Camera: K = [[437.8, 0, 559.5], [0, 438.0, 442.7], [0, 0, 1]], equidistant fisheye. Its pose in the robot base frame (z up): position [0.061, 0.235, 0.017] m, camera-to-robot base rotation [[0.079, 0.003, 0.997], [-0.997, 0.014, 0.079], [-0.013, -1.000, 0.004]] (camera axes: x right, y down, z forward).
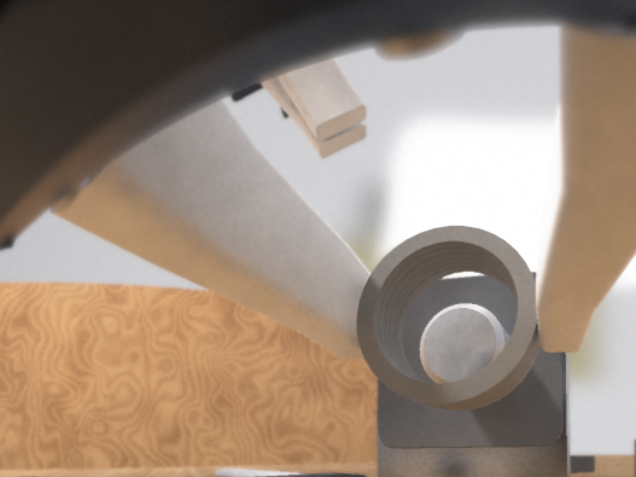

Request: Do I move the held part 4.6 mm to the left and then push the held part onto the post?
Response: Not yet. Swing the held part's rear end 3° to the left, pivoting on its leading end. Then make that move, and slide it straight on.
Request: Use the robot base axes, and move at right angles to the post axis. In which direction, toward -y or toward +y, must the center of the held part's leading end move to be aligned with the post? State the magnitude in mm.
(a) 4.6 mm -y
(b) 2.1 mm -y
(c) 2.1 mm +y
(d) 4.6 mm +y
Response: d
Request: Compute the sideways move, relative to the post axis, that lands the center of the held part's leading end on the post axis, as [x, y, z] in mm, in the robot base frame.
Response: [-0.1, 4.6, -0.2]
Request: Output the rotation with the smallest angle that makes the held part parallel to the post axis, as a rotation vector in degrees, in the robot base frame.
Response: [0, 0, -3]
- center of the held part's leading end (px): (461, 330)
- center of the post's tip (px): (459, 344)
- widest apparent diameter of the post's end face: 76 px
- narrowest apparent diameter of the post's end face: 70 px
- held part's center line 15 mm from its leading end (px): (447, 313)
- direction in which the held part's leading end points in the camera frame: [0.00, 0.00, 1.00]
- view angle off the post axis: 21°
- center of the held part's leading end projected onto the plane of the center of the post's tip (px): (474, 342)
